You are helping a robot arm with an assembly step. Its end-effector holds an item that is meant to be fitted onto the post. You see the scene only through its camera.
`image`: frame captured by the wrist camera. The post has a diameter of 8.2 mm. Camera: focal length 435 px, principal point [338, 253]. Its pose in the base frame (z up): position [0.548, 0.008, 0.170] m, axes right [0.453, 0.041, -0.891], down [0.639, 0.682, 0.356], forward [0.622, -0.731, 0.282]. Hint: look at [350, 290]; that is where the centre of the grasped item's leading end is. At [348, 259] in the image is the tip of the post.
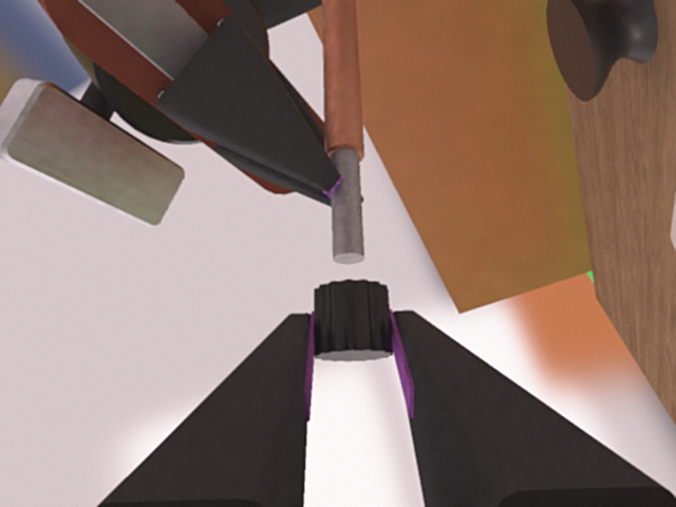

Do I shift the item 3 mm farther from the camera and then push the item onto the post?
Yes. It's already straight, so go ahead.
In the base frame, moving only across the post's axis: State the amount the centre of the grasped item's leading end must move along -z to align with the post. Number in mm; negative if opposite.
-1
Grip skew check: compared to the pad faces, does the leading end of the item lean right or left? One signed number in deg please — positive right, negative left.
0.0
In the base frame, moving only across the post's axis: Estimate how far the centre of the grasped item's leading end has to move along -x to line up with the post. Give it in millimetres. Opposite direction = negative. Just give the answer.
-2
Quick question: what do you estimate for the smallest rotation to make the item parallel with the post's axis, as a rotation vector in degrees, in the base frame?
[0, 0, 0]
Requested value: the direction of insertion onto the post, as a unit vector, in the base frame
[-0.38, -0.90, -0.21]
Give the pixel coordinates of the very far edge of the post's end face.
[348, 264]
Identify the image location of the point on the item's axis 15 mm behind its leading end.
[353, 353]
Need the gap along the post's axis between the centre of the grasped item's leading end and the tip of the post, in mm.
9 mm
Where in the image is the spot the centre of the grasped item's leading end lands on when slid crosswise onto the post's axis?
[350, 294]
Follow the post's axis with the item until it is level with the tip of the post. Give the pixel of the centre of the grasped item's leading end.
[349, 254]
